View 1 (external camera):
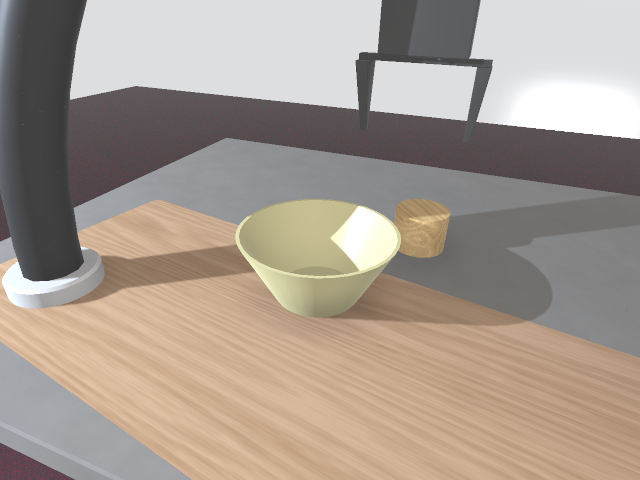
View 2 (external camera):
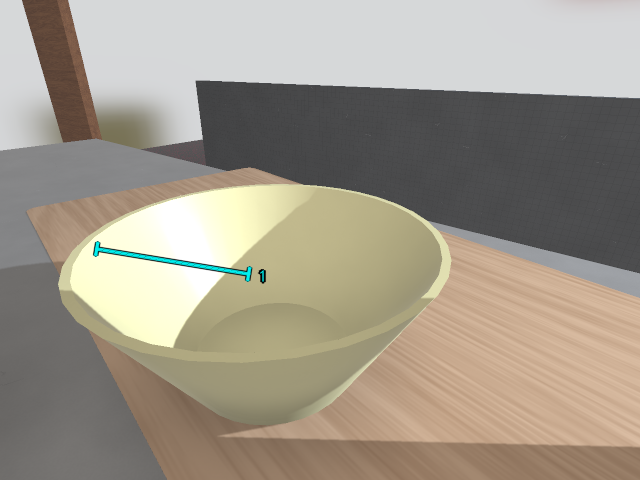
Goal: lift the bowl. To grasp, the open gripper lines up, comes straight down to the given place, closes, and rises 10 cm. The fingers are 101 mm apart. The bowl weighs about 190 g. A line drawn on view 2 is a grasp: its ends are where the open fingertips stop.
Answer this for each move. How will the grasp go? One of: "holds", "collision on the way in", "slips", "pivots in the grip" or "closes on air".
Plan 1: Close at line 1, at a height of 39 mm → pivots in the grip
